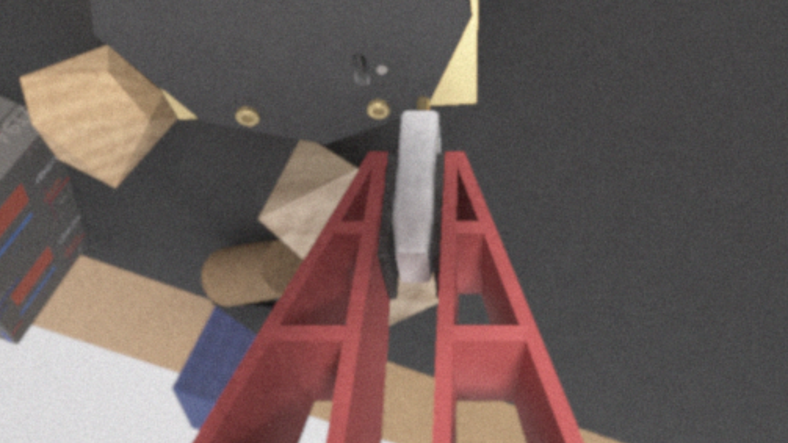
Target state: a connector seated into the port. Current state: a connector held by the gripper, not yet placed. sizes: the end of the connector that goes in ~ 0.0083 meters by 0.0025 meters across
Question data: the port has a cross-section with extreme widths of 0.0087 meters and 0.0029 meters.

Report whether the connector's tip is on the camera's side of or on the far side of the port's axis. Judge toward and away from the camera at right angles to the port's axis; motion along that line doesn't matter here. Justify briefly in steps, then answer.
Tip at x=424, y=109, port at x=360, y=70
Gap along the axis ≈ 3.3 mm
Pushed straight in, it lands at x=423, y=98
Its miss has a component of 26.4 px away from the camera
Scale that way ≈ 3.45 px/mm
Offset = 26.4 / 3.45 = 7.7 mm
So: far side

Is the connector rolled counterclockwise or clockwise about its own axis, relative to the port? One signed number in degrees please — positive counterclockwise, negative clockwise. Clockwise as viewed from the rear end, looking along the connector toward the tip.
0

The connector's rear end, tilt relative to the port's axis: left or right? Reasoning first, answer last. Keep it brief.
Tip at x=424, y=109
30 mm back along its center line: x=416, y=228
If it were straight, that would be at x=428, y=229
The difference has a component of 12.6 px left
At about 5.45 px/mm, that's 12.6 / 5.45 = 2.3 mm
Its rear end leans asin(2.3 / 30) = 4° that way, so its tip points right
So: left

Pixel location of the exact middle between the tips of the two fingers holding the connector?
x=419, y=178
